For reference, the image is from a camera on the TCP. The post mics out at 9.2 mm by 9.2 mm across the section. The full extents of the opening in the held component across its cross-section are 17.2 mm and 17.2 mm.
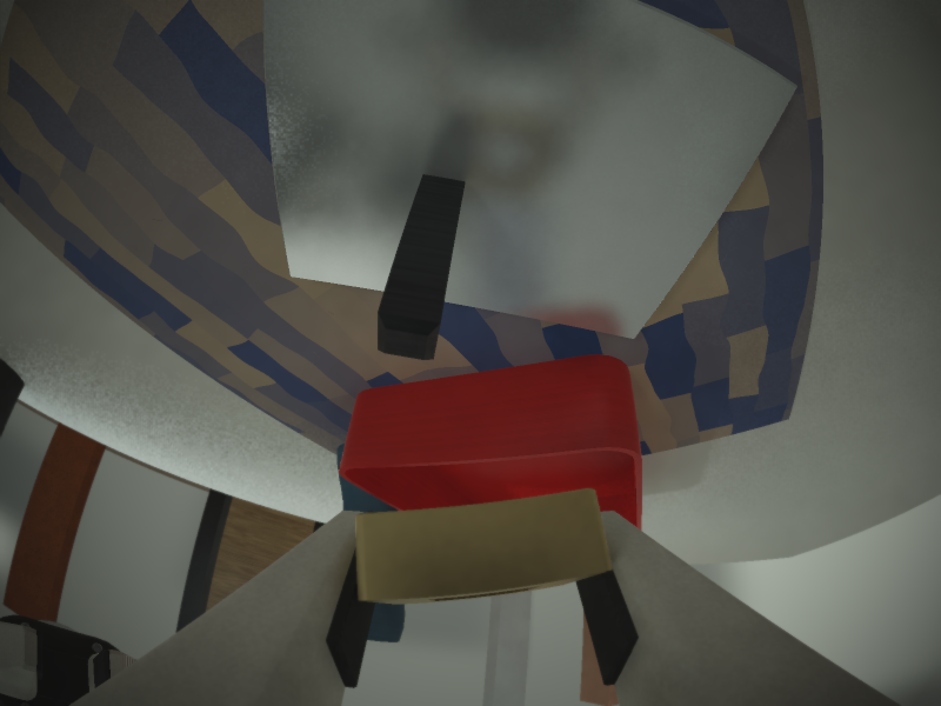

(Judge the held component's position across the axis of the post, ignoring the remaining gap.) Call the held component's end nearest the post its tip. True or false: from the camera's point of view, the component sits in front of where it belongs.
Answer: False
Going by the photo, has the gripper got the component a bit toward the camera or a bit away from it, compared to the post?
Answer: A bit away from the camera, 21 mm.
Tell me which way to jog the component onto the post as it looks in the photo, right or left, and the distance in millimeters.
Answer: Left, 15 millimeters
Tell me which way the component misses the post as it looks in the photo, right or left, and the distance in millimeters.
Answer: Right, 15 millimeters
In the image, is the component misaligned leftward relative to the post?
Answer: No
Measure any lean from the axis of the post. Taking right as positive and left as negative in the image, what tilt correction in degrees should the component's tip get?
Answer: 11°
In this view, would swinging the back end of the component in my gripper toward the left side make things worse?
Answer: No
